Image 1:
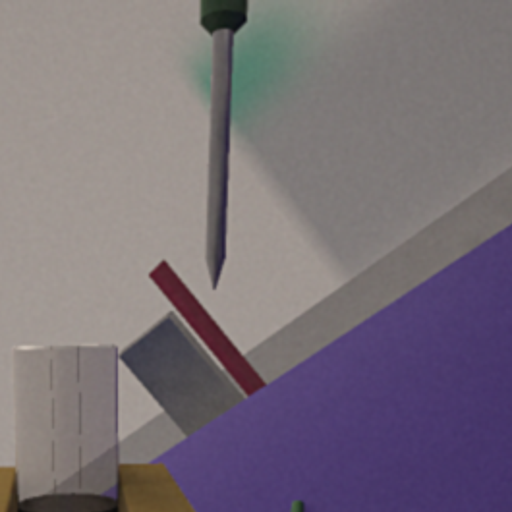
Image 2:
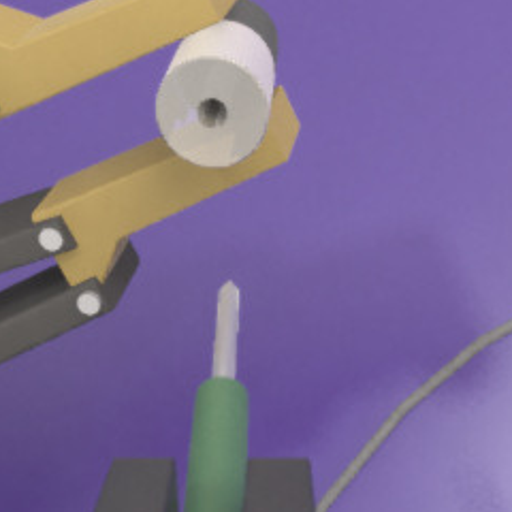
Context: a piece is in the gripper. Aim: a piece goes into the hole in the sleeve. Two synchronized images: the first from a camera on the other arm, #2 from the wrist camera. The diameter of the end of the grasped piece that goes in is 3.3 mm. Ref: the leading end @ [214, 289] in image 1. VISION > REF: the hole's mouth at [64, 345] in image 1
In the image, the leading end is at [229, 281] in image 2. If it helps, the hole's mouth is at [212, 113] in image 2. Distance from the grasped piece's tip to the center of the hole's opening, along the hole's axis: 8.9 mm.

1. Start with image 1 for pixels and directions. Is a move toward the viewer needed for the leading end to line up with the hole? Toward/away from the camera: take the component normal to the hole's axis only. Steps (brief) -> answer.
Image 1: leading end at [214, 289], hole at [64, 345]
Image 2: leading end at [229, 281], hole at [212, 113]
Let g be the gap along the axis, d the offset away from image 1's camera, and s the offset to the right in image 1
s ≈ 25.8 mm
In image 1 it looks 8.8 mm out along the axis: 1.0 g = 8.8
In image 2 it looks 10.7 mm across the axis (right is positive): 0.8 d + 0.6 s = 10.7
Solving: g = 8.8 mm, d = -6.0 mm
Answer: no

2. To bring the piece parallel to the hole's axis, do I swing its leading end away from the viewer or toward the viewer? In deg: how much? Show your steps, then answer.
If it were straight, the piece would be seen about 94° from end-on
It's seen about 96° from end-on
Its tail end leans 96 - 94 = 2° away from the viewer, so its leading end points toward the viewer
Answer: away, 2°

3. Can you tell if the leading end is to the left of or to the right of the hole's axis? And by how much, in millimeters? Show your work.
Leading end at [214, 289], hole at [64, 345]
Gap along the axis ≈ 8.9 mm
Pushed straight in, it lands at [213, 343]
Its miss has a component of 148.9 px to the right
Scale that way ≈ 5.77 px/mm
Offset = 148.9 / 5.77 = 25.8 mm
Answer: right, 25.8 mm

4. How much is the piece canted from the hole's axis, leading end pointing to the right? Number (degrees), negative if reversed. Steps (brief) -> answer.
Leading end at [214, 289]
30 mm back along its center line: [220, 98]
If it were straight, that would be at [216, 96]
The difference has a component of 4.9 px to the right
At about 6.3 px/mm, that's 4.9 / 6.3 = 0.8 mm
Its tail end leans asin(0.8 / 30) = 2° that way, so its leading end points to the left
Answer: -2
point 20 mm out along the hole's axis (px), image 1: [62, 229]
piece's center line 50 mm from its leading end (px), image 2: [219, 430]
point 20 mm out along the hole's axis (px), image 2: [202, 148]
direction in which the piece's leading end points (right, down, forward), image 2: [-0.04, -0.49, 0.87]
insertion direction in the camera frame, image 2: [0.00, -0.47, 0.88]
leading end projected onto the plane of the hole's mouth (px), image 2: [233, 262]

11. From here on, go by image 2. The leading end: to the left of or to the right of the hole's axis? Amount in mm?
right, 8.8 mm

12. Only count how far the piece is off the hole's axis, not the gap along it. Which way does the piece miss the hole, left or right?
right
